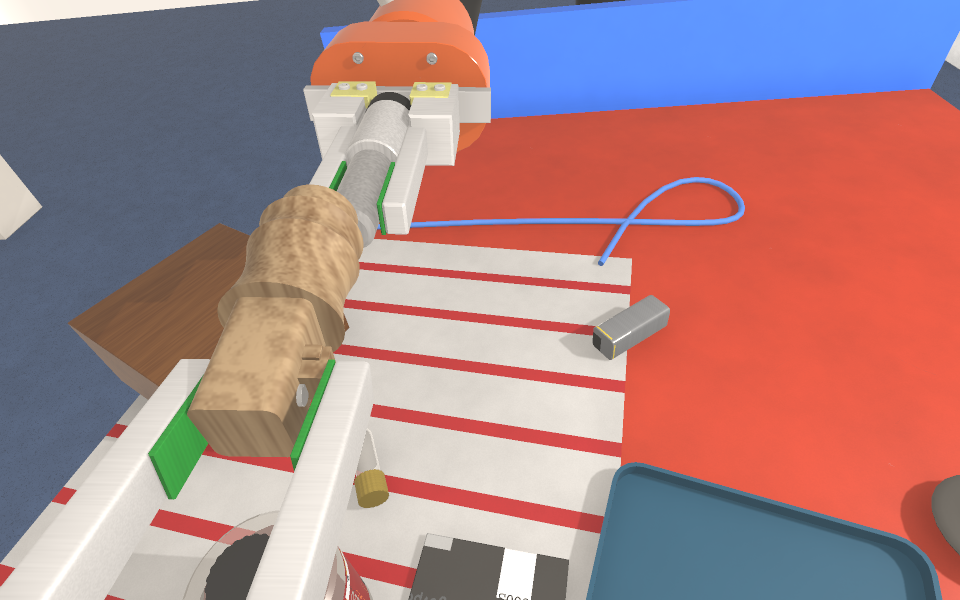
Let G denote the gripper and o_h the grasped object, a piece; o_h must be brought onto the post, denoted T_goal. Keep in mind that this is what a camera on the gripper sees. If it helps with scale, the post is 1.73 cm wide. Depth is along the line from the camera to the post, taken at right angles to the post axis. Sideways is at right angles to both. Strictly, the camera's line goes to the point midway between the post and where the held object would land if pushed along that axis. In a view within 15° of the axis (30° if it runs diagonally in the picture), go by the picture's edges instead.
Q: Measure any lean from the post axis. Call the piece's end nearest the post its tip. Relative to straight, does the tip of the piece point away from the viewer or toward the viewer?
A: toward
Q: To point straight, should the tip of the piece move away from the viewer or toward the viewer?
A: away
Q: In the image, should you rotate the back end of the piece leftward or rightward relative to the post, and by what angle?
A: Leftward, 4°
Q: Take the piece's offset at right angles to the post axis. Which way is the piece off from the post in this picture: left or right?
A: left
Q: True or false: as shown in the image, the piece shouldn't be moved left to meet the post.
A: True
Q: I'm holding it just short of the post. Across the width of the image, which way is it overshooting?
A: To the left.
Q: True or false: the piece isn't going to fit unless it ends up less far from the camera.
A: False
